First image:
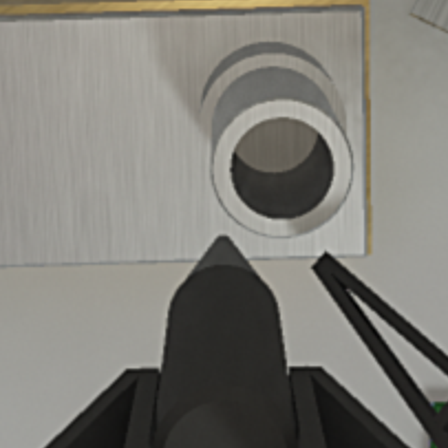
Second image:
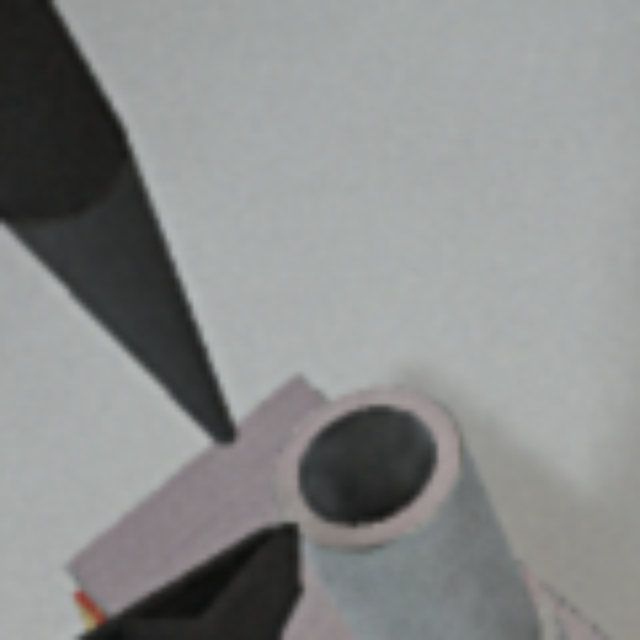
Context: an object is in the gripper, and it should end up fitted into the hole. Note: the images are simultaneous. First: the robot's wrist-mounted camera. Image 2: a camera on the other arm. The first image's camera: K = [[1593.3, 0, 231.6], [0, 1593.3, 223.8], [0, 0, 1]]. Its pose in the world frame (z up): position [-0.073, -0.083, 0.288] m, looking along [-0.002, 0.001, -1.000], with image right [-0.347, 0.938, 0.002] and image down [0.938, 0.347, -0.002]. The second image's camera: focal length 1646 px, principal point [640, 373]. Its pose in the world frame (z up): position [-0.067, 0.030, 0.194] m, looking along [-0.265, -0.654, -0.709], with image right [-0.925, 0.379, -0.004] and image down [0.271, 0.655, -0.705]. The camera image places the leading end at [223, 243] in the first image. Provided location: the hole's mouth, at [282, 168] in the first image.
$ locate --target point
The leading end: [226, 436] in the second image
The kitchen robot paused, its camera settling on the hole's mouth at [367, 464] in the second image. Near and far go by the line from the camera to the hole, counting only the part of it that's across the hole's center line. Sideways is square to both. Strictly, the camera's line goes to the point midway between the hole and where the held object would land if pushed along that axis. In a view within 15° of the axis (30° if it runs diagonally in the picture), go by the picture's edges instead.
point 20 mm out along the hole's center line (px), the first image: [288, 197]
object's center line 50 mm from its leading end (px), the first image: [224, 351]
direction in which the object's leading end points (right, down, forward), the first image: [-0.01, -0.21, 0.98]
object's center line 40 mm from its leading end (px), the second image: [40, 142]
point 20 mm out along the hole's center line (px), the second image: [302, 341]
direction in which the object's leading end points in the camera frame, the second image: [0.15, 0.59, 0.80]
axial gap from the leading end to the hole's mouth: 7.0 mm
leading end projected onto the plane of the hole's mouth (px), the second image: [251, 476]
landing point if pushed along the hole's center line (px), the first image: [223, 232]
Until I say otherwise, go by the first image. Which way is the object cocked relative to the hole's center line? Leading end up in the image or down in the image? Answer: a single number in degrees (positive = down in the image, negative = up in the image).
0
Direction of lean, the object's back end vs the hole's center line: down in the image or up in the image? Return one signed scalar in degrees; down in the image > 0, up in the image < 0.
0
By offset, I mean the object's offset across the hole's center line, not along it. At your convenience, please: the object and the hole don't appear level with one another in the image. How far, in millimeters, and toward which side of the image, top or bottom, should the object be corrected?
Toward the top, 8.7 mm
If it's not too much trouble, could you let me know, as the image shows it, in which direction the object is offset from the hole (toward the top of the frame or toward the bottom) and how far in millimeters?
Toward the bottom of the frame, 8.7 mm
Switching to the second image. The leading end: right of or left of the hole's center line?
left
